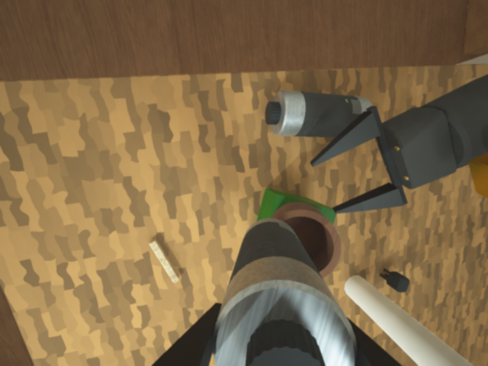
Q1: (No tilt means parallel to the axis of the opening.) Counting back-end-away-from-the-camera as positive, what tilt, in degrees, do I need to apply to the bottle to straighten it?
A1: 2 degrees
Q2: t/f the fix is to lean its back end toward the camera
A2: false
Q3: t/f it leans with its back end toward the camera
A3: true
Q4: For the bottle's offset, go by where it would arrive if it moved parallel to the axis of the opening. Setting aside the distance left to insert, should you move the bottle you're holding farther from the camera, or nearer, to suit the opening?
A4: Farther
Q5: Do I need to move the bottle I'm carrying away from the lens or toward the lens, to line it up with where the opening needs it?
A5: I need to move it away from the lens.
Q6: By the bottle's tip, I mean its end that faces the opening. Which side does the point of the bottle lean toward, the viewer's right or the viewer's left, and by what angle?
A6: The viewer's left, 6°
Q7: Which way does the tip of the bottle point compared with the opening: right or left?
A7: Left
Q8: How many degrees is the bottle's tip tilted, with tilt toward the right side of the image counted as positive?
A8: -6°
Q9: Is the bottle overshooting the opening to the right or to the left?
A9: left
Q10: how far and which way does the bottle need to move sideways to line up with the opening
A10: 31.6 mm right
